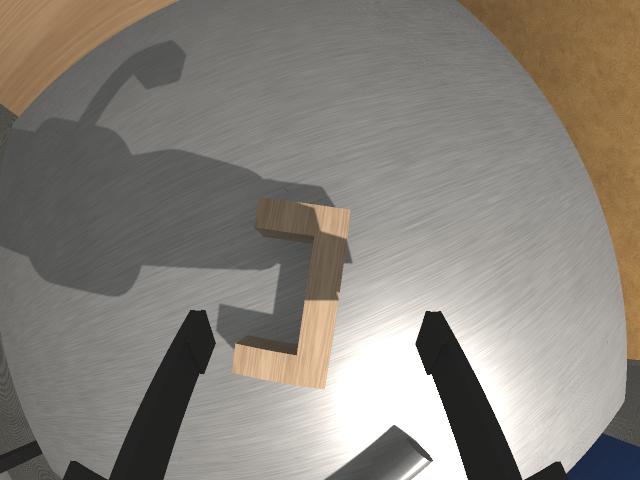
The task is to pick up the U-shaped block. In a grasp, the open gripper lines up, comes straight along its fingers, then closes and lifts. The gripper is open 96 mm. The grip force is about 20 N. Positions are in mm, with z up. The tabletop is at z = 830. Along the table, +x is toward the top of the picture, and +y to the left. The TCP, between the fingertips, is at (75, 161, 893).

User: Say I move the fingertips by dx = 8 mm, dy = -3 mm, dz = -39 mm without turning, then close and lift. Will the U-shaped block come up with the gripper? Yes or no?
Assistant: Yes

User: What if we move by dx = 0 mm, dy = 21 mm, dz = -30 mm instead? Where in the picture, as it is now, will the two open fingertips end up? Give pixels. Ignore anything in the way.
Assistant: (198, 317) and (364, 322)

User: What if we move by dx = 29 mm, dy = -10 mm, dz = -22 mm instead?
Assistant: (244, 268) and (420, 268)

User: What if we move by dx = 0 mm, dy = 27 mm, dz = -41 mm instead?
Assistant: (197, 314) and (350, 320)

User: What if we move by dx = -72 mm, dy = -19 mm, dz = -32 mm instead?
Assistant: (268, 432) and (421, 424)
